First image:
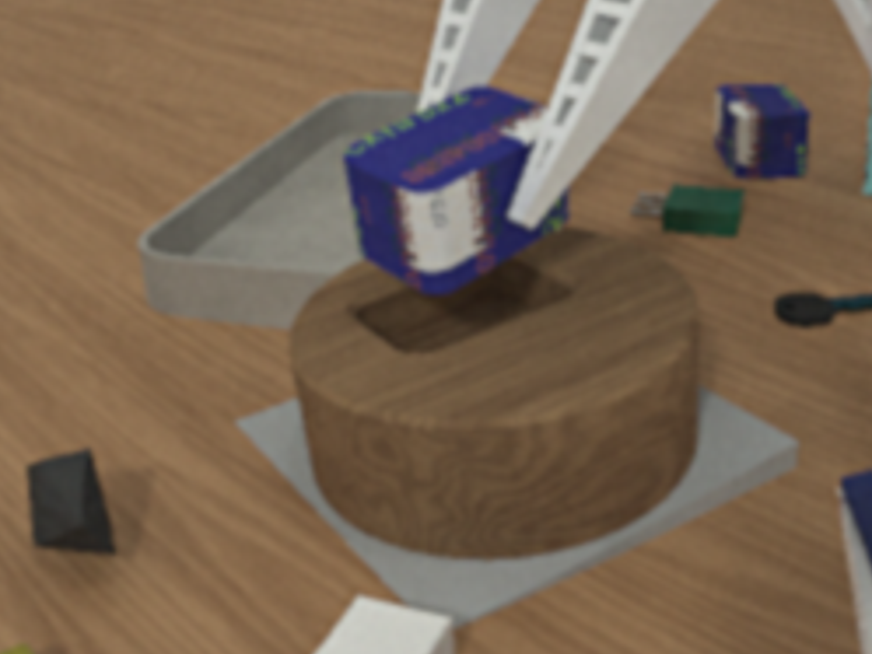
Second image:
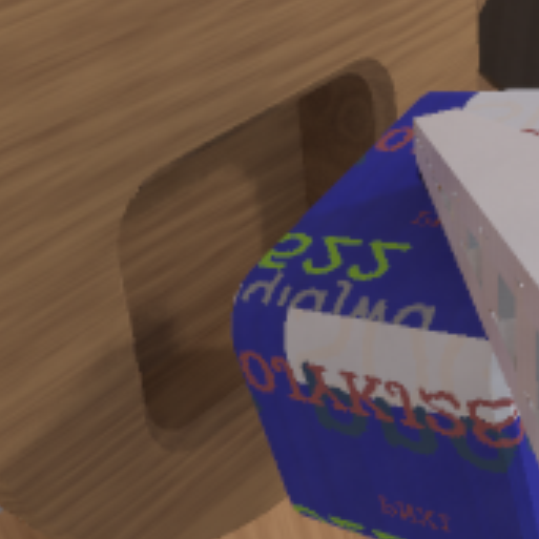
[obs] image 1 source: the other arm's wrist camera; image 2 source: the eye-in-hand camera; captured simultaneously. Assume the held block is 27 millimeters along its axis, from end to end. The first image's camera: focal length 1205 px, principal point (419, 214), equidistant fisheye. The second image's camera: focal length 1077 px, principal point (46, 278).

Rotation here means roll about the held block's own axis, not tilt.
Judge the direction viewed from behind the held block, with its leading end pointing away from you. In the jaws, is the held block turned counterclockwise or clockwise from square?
Counterclockwise
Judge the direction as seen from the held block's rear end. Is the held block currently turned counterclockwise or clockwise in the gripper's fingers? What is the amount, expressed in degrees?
Counterclockwise, 4.1 deg
